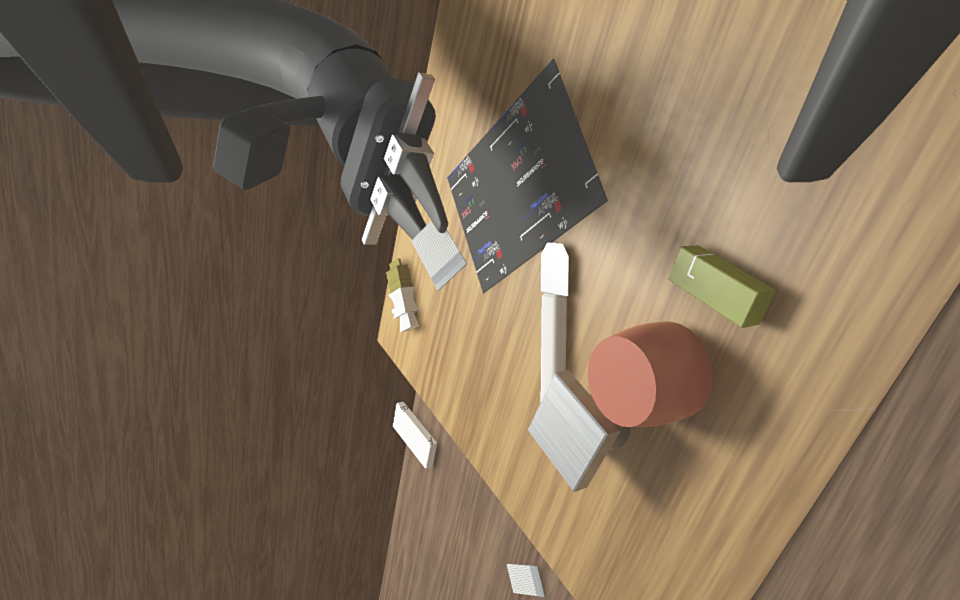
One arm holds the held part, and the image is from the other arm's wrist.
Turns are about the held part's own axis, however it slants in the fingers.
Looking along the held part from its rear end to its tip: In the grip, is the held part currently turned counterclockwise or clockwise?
counterclockwise
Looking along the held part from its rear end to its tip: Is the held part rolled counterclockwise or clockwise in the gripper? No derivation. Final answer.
counterclockwise
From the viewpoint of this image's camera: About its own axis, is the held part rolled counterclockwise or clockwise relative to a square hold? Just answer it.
clockwise
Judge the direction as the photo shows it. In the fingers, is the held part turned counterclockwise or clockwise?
clockwise
